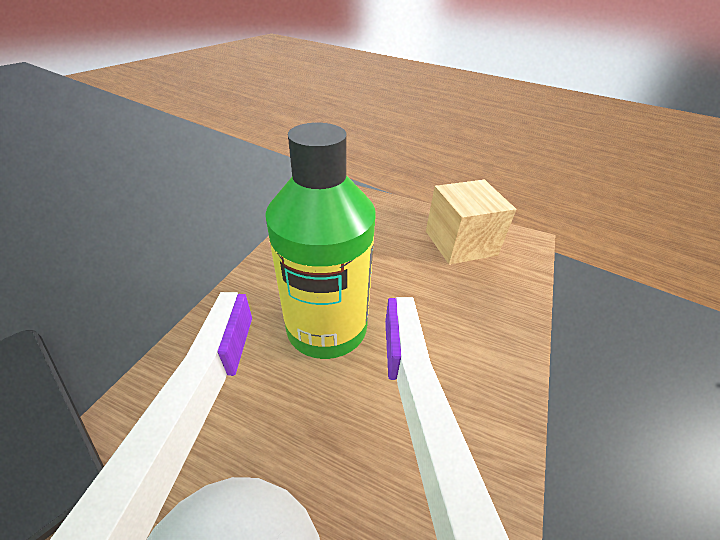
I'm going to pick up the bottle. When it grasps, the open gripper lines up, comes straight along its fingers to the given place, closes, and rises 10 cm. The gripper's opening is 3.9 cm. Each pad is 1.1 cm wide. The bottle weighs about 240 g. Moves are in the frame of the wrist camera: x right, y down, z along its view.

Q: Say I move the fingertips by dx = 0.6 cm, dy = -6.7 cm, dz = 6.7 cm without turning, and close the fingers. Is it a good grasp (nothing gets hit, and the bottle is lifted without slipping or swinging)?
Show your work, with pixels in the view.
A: Open fingertips: [307, 149] and [389, 151]
Their height above the table: 14.2 cm
Way in: a finger hits the bottle at [304, 144].
Answer: No.
